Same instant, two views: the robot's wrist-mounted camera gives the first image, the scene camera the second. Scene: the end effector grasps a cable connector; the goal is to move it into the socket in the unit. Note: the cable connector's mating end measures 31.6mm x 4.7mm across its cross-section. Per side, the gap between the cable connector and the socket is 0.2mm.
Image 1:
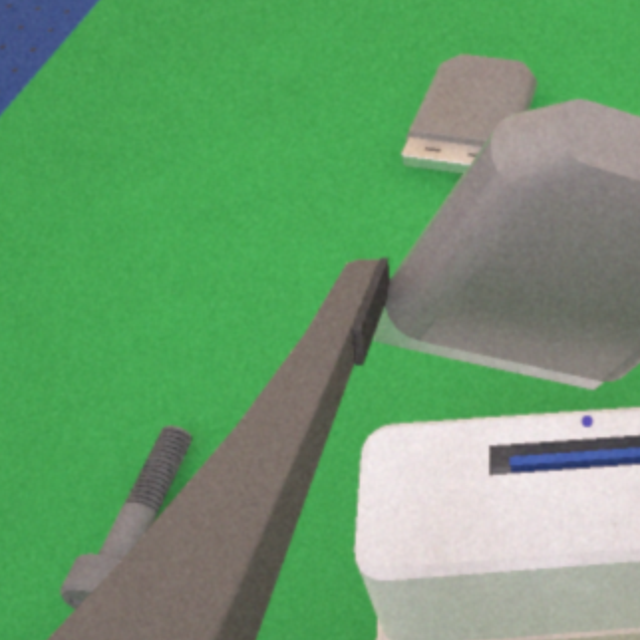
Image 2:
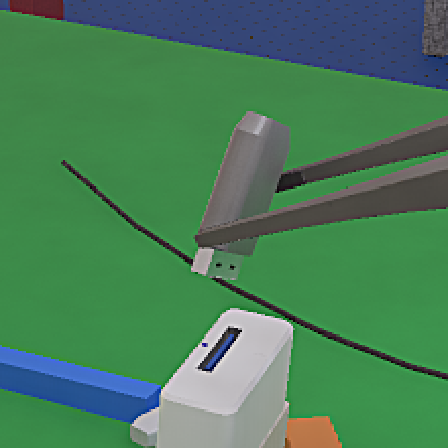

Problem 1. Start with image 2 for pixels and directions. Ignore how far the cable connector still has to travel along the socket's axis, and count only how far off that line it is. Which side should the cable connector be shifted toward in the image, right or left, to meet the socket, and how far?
Right, 4.1 mm
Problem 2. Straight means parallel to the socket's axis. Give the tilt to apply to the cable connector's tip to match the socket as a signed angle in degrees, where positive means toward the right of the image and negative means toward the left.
+14°
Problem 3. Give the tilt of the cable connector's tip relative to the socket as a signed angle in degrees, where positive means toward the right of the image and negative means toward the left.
-14°
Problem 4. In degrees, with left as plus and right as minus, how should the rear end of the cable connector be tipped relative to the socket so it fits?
+14°
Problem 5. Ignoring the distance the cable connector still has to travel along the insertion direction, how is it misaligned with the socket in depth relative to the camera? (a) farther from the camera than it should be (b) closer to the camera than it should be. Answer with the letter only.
b
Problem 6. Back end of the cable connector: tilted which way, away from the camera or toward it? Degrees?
Away from the camera, 22°
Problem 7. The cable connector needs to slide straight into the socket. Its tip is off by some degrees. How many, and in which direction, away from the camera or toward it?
22 degrees, toward the camera.
